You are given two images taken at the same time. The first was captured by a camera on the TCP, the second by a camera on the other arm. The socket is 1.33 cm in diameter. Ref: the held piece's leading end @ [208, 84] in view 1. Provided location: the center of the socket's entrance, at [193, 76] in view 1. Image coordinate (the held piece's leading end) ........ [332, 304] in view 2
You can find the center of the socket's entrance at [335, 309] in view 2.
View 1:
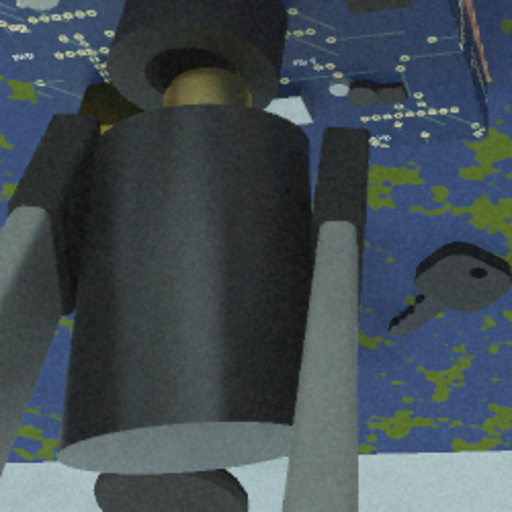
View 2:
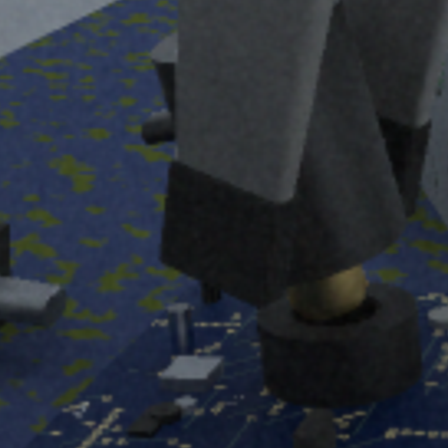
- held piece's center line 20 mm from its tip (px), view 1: [201, 217]
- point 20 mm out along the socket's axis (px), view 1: [164, 198]
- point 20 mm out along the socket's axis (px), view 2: [323, 192]
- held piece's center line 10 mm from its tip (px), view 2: [314, 248]
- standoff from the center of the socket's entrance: 2 mm
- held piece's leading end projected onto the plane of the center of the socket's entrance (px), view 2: [333, 316]
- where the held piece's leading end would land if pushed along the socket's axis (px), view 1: [211, 72]

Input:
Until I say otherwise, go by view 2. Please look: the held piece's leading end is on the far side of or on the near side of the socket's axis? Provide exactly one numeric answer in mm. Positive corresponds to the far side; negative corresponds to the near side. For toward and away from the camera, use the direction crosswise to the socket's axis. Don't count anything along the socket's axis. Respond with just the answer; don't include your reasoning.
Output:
-3

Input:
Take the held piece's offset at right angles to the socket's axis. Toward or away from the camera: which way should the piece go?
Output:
Away from the camera

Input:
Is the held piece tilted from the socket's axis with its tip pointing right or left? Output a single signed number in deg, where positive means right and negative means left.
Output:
10

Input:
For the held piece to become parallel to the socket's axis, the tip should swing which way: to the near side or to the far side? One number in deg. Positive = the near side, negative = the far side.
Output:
1

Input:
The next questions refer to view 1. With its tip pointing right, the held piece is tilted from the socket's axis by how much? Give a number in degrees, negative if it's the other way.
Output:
-9

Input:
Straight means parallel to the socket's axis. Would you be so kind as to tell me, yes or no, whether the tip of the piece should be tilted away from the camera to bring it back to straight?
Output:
Yes

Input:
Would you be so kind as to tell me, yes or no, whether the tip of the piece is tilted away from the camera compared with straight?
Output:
No
